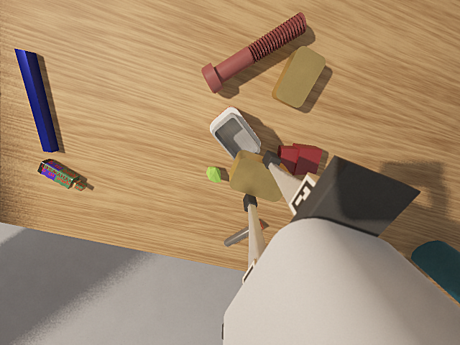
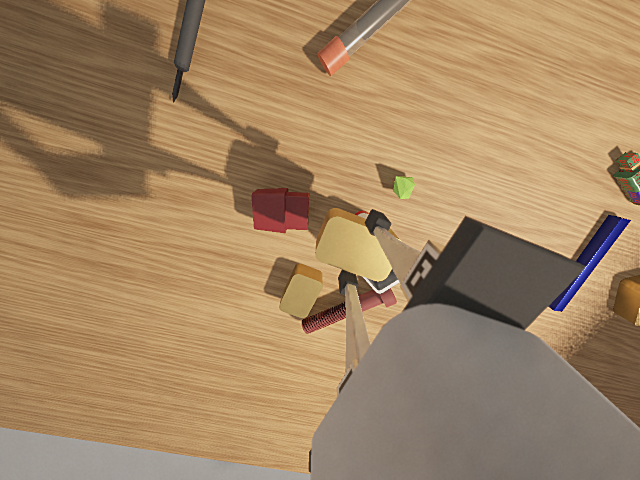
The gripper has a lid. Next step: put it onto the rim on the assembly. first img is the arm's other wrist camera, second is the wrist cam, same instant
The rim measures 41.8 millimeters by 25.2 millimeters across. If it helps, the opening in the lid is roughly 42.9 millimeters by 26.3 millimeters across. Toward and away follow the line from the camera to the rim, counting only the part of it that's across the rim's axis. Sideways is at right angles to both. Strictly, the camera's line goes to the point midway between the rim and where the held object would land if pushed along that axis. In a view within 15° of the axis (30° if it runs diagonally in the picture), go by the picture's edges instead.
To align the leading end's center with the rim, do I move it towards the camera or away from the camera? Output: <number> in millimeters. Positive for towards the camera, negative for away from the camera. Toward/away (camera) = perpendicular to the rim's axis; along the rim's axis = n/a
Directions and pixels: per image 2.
-31

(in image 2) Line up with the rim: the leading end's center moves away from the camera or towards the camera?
Away

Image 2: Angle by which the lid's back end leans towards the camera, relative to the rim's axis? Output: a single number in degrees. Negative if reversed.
+2

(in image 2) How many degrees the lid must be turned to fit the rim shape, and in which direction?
30° clockwise

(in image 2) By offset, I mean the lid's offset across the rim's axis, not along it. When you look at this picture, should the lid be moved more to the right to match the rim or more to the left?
right

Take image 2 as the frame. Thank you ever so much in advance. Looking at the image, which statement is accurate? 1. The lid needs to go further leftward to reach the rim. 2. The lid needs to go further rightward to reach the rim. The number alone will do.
2

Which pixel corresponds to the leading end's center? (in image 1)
[256, 170]

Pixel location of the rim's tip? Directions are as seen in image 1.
[236, 141]

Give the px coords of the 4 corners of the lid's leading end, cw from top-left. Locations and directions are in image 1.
[239, 147], [287, 165], [272, 191], [227, 176]

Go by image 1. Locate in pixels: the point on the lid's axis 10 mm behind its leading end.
[258, 176]

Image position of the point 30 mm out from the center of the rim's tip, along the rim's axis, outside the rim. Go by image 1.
[238, 151]

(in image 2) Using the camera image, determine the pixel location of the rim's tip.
[377, 267]

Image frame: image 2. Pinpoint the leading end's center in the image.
[354, 238]

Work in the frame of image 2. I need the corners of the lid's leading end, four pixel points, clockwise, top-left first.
[330, 205], [396, 230], [376, 268], [313, 245]

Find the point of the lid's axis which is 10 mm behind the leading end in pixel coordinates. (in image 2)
[356, 244]

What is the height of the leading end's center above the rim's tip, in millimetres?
6 mm

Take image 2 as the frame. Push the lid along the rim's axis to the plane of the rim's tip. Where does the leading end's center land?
[353, 234]

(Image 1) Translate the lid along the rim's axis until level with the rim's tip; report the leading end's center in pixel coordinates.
[256, 168]

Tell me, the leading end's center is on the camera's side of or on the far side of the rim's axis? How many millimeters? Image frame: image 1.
Far side, 30 mm

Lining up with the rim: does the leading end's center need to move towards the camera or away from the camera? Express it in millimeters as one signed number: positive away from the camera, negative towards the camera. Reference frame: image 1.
-30
